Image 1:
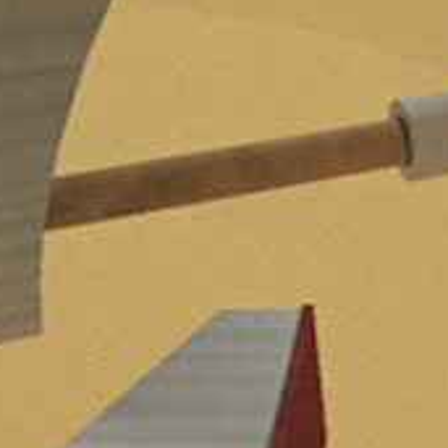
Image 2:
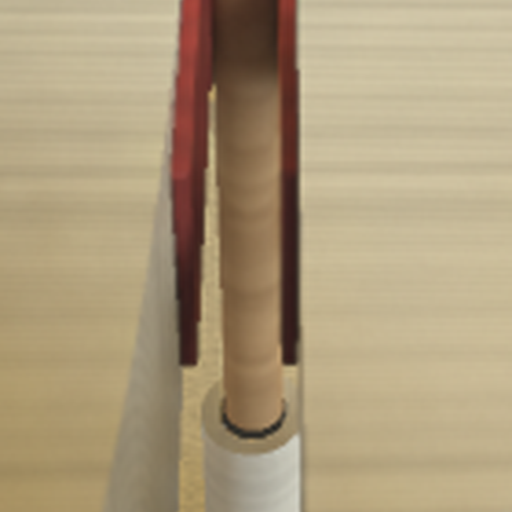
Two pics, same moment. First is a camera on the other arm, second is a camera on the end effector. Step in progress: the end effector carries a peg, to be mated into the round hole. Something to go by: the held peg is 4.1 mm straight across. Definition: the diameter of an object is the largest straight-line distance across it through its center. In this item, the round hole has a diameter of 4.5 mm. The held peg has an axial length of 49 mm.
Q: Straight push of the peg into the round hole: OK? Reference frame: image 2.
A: Yes. It's lined up and straight, so push it straight in.
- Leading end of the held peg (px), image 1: (397, 142)
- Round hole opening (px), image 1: (402, 141)
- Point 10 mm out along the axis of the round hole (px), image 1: (289, 160)
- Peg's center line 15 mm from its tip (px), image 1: (225, 173)
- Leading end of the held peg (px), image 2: (254, 405)
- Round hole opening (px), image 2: (253, 410)
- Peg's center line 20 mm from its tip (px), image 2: (250, 206)
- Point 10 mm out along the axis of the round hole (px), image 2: (251, 316)
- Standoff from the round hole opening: 0.4 mm
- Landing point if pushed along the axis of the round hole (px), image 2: (254, 409)
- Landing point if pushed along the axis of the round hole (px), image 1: (401, 141)
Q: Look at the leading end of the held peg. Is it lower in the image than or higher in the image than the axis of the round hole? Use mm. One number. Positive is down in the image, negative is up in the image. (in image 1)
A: 0.0
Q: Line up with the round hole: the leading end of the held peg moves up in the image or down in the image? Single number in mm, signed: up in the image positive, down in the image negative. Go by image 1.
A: 0.0
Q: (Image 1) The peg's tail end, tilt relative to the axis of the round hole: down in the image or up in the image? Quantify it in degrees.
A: 0 deg
